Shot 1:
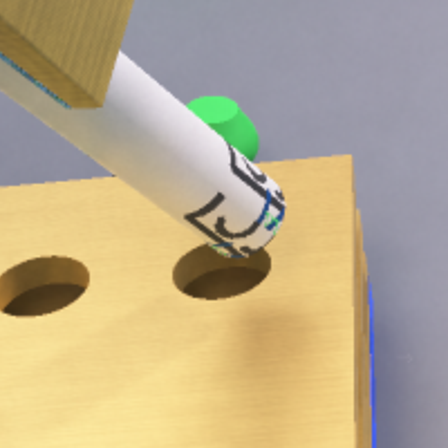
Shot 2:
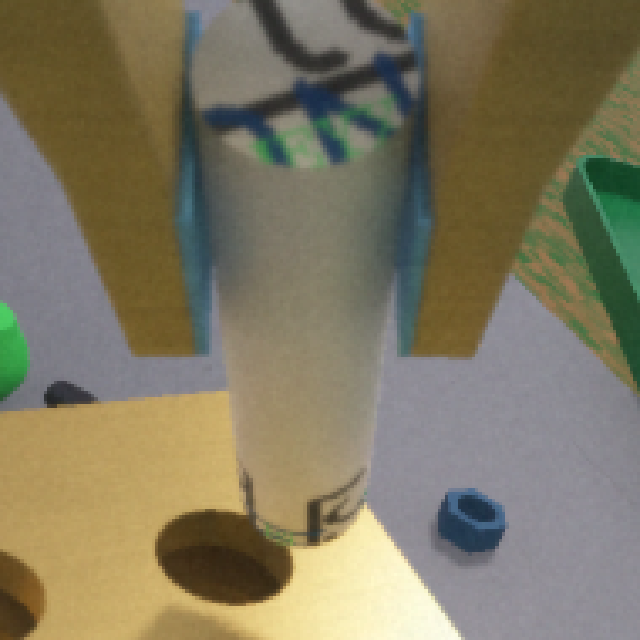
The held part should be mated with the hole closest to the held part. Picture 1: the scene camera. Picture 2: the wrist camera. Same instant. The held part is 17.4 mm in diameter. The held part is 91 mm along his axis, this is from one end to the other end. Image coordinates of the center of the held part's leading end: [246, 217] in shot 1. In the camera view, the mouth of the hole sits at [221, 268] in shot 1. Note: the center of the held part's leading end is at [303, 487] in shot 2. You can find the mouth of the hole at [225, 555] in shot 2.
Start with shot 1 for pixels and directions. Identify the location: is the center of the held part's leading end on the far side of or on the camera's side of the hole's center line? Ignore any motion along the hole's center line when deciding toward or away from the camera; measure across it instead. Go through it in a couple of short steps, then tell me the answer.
Shot 1: tip at [246, 217], hole at [221, 268]
Shot 2: tip at [303, 487], hole at [225, 555]
Let g be the gap along the axis, d the offset away from shot 1's camera, and s the offset to the right in shot 1
s ≈ 6.7 mm
In shot 1 it looks 8.9 mm out along the axis: 0.81 g + 0.59 d - 0.01 s = 8.9
In shot 2 it looks 8.2 mm across the axis (right is positive): -0.67 d + 0.74 s = 8.2
Solving: g = 14.6 mm, d = -4.8 mm
Answer: Camera's side
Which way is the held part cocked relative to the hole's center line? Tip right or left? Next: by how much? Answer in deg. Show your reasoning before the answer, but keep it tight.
Tip at [246, 217]
30 mm back along its center line: [157, 146]
If it were straight, that would be at [221, 83]
The difference has a component of 75.0 px left
At about 5.57 px/mm, that's 75.0 / 5.57 = 13.5 mm
Its tail end leans asin(13.5 / 30) = 27° that way, so its tip points right
Answer: Right, 27°
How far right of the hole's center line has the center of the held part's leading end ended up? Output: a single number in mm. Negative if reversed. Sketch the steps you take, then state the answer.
Tip at [246, 217], hole at [221, 268]
Gap along the axis ≈ 14.4 mm
Pushed straight in, it lands at [257, 276]
Its miss has a component of 33.8 px right
Scale that way ≈ 5.02 px/mm
Offset = 33.8 / 5.02 = 6.7 mm
Answer: +6.7
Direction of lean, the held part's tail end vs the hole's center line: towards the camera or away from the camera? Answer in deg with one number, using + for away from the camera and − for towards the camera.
-21
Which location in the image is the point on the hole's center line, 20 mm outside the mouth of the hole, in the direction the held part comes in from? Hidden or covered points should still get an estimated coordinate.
[205, 186]
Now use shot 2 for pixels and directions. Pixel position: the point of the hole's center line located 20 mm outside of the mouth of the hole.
[252, 445]
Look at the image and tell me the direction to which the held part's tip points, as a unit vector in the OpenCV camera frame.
[-0.01, 0.41, 0.91]
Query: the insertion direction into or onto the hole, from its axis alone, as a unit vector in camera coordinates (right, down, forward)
[-0.22, 0.80, 0.55]
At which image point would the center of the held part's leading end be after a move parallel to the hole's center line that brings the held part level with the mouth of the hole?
[281, 564]
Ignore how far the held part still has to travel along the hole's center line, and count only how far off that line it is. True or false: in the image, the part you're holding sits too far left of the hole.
False
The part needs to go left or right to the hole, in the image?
Left
